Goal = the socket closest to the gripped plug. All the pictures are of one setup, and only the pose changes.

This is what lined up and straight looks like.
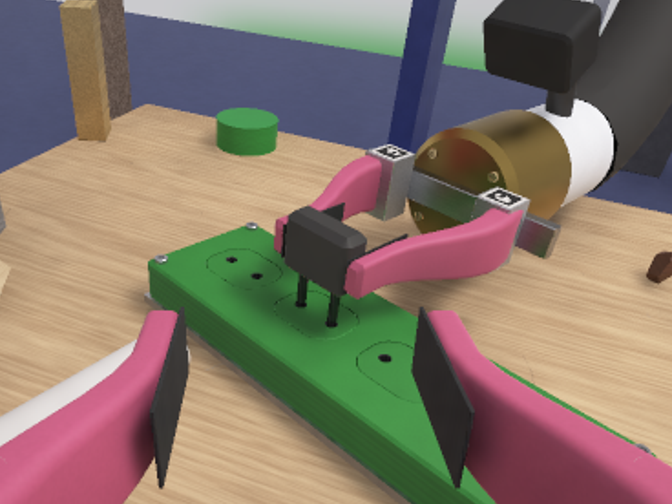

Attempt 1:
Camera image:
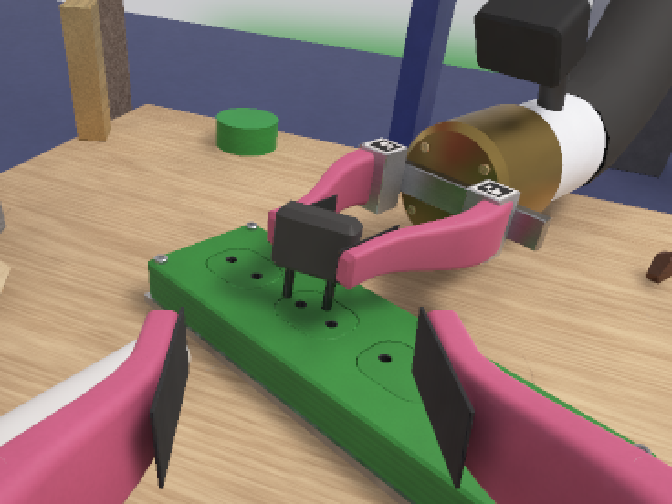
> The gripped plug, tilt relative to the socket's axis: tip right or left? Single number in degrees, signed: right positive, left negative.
-2
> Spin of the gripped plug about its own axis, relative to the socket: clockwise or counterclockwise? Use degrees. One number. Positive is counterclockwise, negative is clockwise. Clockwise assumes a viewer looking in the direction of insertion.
24
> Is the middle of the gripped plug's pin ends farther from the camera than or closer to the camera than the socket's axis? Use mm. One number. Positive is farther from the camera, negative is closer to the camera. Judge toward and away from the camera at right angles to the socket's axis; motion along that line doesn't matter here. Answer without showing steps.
4.0
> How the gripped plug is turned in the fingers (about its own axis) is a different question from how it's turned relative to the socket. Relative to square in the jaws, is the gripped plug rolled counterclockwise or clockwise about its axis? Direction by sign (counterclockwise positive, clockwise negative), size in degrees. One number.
24
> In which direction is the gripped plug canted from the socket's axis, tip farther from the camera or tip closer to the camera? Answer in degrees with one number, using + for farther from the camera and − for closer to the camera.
-2
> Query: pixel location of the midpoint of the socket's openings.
[315, 313]

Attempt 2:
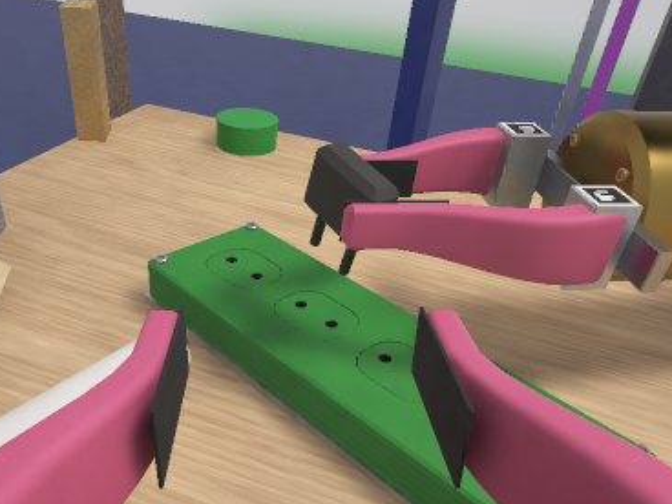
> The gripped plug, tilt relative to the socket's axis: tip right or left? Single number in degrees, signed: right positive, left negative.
-9
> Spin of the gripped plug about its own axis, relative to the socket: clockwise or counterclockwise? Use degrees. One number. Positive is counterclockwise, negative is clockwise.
-6
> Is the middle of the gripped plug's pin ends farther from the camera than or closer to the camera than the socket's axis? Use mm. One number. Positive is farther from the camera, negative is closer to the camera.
-4.2
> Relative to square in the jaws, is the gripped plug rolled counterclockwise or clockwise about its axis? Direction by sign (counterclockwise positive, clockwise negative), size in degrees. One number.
30
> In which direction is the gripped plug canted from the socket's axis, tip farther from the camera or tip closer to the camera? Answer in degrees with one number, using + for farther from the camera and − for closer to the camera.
9
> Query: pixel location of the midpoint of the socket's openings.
[315, 313]

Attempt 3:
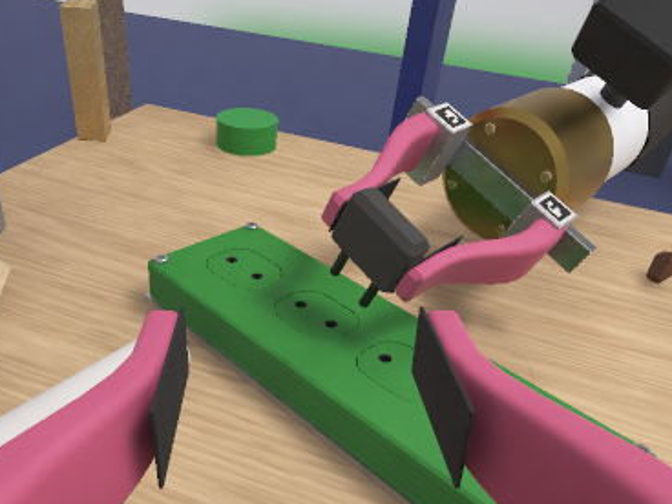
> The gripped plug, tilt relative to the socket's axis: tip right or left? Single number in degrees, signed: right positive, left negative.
-17
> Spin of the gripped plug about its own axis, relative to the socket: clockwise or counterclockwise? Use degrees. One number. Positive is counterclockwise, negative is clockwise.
1
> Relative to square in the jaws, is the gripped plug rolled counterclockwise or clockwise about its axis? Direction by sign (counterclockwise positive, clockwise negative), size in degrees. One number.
-2
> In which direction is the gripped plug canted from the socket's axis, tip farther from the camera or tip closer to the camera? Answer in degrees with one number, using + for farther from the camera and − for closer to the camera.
14
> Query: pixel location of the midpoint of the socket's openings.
[315, 313]

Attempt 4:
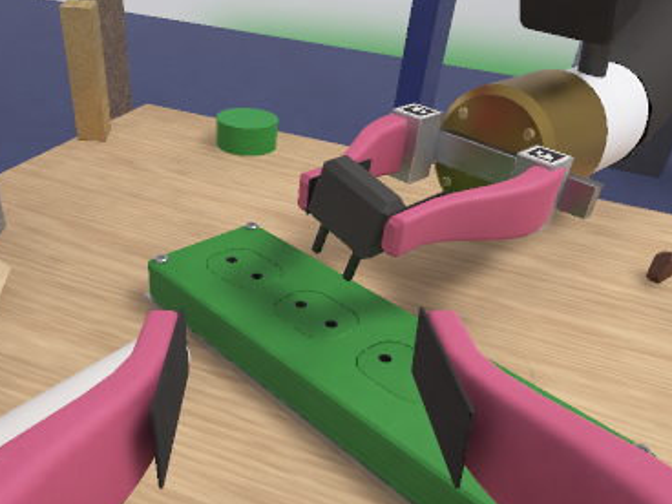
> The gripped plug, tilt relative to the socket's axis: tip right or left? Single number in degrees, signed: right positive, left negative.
-12
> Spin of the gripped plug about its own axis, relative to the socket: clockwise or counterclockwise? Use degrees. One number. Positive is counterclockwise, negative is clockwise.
1
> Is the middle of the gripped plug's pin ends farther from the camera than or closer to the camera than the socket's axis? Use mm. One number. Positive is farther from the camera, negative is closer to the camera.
4.8
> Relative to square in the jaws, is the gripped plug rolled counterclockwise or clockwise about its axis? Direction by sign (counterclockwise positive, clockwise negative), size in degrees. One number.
2
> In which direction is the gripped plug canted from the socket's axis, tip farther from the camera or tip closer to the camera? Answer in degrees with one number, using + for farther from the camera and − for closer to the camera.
9
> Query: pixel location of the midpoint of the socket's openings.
[315, 313]

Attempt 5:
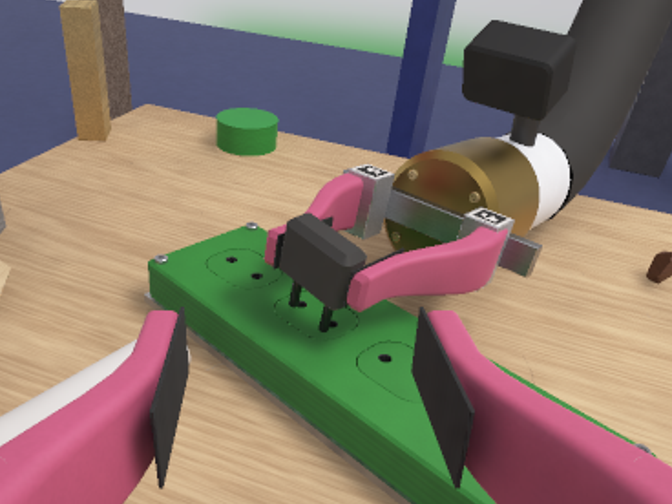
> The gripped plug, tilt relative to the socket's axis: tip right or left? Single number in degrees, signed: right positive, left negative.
-5
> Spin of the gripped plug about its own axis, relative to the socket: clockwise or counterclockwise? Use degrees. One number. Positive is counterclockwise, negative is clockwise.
-1
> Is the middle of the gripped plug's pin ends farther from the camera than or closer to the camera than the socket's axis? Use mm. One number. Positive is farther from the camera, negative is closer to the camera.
-6.1
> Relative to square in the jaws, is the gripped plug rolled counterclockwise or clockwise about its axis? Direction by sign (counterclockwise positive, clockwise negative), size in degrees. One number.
-6
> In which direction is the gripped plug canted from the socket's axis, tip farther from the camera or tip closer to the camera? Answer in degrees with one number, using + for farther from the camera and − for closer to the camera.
5
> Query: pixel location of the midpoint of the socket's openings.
[315, 313]

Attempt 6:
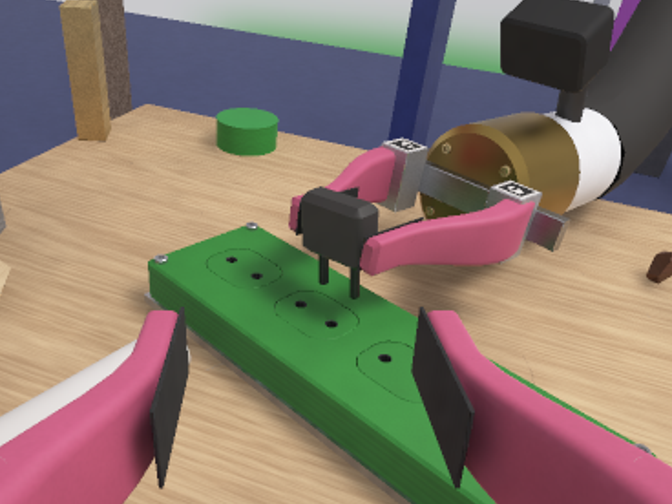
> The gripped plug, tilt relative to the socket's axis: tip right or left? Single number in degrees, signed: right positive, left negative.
7
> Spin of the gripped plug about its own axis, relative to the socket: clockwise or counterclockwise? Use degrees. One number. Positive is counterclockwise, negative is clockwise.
-2
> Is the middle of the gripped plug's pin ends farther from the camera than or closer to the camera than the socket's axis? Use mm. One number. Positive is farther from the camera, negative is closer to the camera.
10.8
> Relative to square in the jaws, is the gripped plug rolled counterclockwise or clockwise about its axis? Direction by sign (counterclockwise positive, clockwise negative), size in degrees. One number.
0
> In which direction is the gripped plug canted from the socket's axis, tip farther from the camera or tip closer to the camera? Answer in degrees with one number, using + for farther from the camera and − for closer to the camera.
-3
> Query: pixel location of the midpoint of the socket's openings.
[315, 313]
